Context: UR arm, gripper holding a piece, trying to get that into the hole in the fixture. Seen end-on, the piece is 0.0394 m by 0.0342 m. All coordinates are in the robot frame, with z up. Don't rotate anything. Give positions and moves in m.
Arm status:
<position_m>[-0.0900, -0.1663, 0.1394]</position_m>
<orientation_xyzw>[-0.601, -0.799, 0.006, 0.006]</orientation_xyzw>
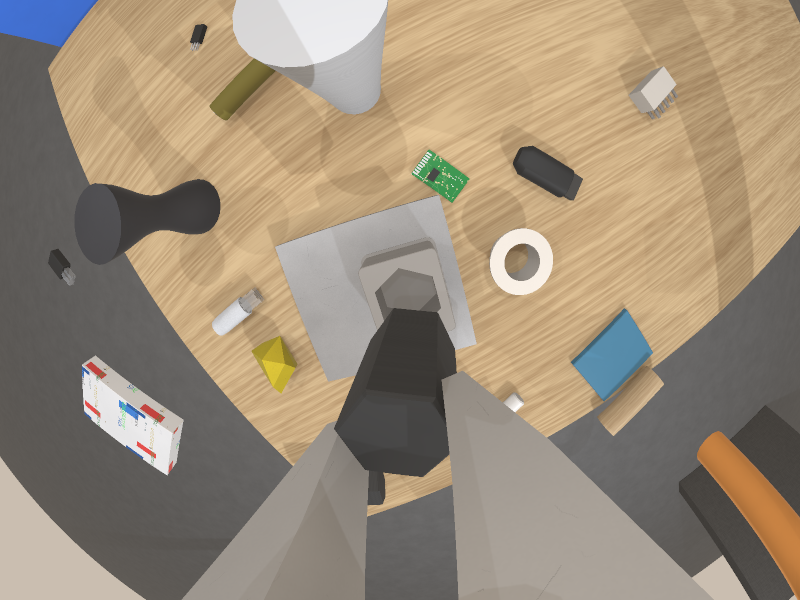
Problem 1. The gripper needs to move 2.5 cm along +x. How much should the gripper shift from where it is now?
[0.0250, 0.0000, 0.0000]
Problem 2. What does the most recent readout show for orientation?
[-0.601, -0.799, 0.006, 0.006]
